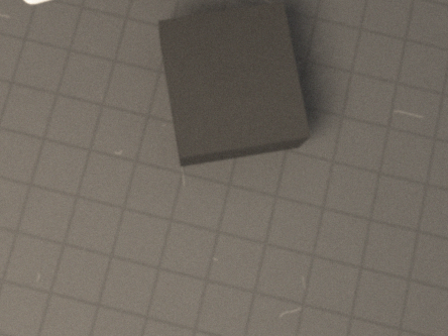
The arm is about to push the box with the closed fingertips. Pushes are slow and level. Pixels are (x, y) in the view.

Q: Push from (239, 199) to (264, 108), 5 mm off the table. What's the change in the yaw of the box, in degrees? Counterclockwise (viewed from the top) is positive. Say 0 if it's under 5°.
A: 23
